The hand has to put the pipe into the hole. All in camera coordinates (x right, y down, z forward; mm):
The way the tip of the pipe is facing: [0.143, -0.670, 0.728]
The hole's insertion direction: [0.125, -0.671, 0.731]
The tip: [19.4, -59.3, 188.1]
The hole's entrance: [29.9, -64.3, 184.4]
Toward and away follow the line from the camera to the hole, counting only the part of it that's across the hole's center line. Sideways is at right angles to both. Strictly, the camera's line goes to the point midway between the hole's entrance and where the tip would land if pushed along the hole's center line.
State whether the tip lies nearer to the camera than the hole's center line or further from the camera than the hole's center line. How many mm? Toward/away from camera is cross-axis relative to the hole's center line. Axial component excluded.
Further, 5.9 mm
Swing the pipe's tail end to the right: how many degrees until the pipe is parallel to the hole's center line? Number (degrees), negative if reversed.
1
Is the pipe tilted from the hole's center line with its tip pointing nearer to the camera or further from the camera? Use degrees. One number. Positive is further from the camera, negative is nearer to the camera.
0
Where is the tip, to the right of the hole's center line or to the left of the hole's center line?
Left
